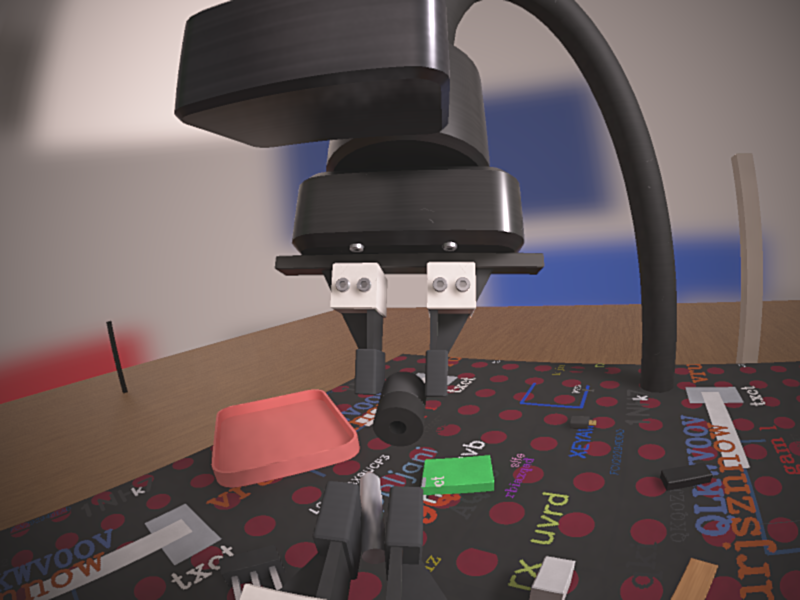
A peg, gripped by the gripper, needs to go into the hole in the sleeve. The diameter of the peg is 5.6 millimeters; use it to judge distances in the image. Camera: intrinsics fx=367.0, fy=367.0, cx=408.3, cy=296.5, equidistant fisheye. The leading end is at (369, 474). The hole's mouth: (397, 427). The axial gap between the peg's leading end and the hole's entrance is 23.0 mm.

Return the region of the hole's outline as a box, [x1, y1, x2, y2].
[389, 420, 406, 434]
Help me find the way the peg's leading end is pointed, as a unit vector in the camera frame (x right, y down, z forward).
[-0.12, -0.16, 0.98]
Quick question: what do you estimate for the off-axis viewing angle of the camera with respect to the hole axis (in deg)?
40°
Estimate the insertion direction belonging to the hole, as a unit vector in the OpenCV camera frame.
[0.09, -0.32, 0.94]
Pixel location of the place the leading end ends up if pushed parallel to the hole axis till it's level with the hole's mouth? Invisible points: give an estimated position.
(381, 426)
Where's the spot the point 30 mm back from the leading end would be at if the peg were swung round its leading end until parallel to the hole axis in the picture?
(347, 560)
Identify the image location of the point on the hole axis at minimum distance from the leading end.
(388, 476)
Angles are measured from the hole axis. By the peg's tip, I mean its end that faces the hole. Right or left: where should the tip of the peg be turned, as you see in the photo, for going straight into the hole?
right
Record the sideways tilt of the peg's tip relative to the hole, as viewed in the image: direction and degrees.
Left, 10°
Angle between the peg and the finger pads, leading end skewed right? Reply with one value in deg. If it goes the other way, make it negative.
-9
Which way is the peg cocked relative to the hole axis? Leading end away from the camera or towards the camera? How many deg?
Away, 11°
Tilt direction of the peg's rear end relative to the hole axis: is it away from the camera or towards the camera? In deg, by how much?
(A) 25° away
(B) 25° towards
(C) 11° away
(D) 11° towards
D
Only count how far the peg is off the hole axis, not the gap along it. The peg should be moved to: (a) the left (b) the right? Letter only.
b
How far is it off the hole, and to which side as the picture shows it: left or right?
5.5 mm to the left
